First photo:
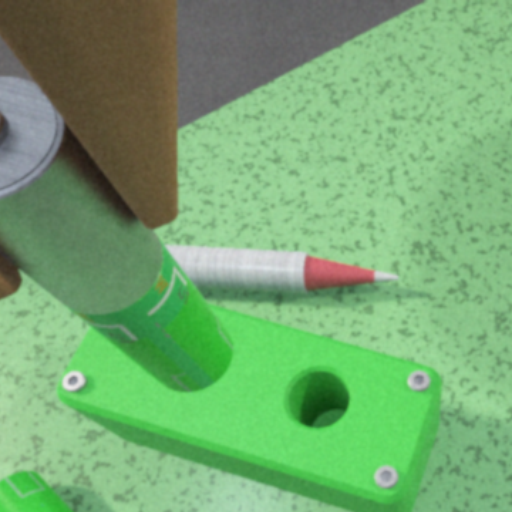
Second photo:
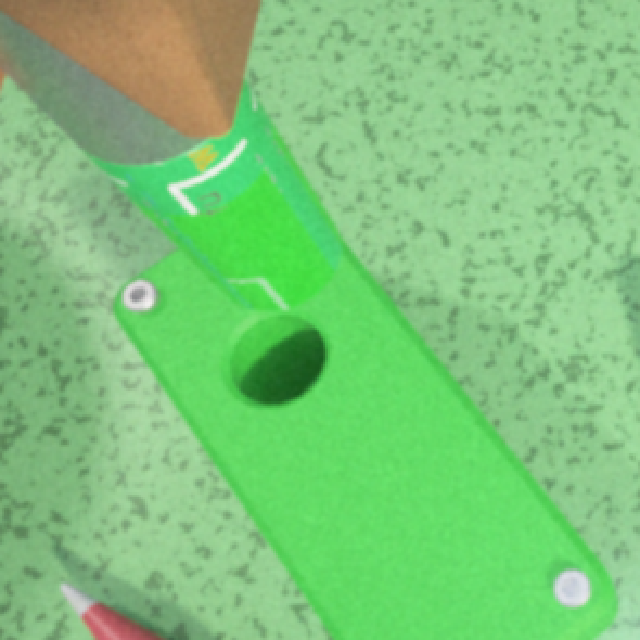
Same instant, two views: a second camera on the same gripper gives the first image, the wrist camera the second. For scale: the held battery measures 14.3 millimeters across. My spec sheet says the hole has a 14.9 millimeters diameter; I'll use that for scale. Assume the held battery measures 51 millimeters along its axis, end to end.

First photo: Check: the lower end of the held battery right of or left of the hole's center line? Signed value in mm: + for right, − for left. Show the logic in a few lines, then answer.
Leading end at (192, 354), hole at (318, 397)
Gap along the axis ≈ 39.6 mm
Pushed straight in, it lands at (255, 426)
Its miss has a component of 60.7 px left
Scale that way ≈ 4.22 px/mm
Offset = 60.7 / 4.22 = 14.4 mm
Final answer: -14.4

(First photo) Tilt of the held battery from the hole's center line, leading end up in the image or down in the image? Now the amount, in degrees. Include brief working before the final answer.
Leading end at (192, 354)
30 mm back along its center line: (100, 257)
If it were straight, that would be at (100, 249)
The difference has a component of 7.7 px down in the image
At about 7.09 px/mm, that's 7.7 / 7.09 = 1.1 mm
Its rear end leans asin(1.1 / 30) = 2° that way, so its leading end points up in the image
Final answer: up, 2 degrees

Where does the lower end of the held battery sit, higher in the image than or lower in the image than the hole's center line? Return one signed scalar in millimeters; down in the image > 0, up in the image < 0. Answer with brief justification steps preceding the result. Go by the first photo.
Leading end at (192, 354), hole at (318, 397)
Gap along the axis ≈ 39.6 mm
Pushed straight in, it lands at (255, 426)
Its miss has a component of 28.9 px down in the image
Scale that way ≈ 3.98 px/mm
Offset = 28.9 / 3.98 = 7.3 mm
Final answer: 7.3

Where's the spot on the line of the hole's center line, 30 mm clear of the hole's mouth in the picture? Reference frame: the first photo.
(291, 341)

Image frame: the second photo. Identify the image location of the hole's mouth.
(275, 356)

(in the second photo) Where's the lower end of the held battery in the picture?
(278, 255)

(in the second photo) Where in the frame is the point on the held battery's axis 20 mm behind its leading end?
(198, 153)

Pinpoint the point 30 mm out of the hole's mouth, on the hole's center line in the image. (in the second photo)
(180, 276)

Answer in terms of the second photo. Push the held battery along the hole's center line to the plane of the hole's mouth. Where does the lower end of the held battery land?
(378, 367)
